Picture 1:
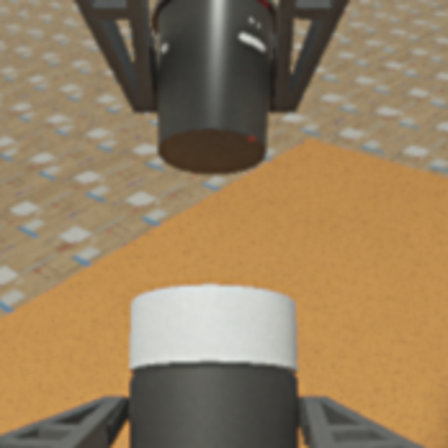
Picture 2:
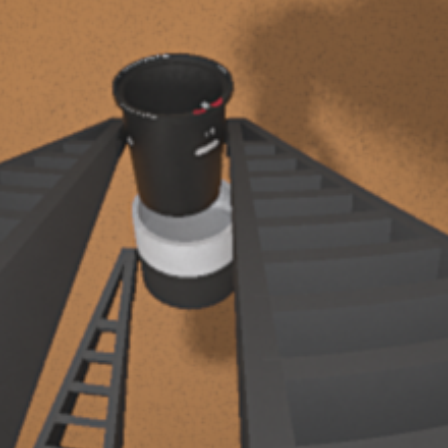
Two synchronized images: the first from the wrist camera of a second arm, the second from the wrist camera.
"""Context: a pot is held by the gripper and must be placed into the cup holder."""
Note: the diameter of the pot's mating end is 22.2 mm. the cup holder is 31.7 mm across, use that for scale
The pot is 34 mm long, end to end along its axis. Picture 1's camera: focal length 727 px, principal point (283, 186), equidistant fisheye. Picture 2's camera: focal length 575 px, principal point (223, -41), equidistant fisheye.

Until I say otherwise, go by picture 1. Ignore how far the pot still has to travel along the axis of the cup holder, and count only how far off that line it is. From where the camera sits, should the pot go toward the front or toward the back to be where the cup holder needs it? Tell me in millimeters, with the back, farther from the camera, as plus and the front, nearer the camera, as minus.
+21 mm
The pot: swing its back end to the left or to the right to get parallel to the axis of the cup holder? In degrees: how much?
0°
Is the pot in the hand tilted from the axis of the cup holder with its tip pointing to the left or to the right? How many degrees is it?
0°
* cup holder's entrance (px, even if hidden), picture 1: (214, 307)
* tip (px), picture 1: (211, 153)
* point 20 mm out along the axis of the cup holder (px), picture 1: (214, 220)
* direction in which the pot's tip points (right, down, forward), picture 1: [0.02, 0.92, -0.39]
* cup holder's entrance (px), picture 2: (186, 206)
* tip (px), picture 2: (179, 188)
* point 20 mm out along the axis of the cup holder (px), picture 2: (183, 159)
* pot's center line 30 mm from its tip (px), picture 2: (173, 95)
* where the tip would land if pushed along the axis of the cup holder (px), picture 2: (184, 253)
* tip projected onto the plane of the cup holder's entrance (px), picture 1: (210, 281)
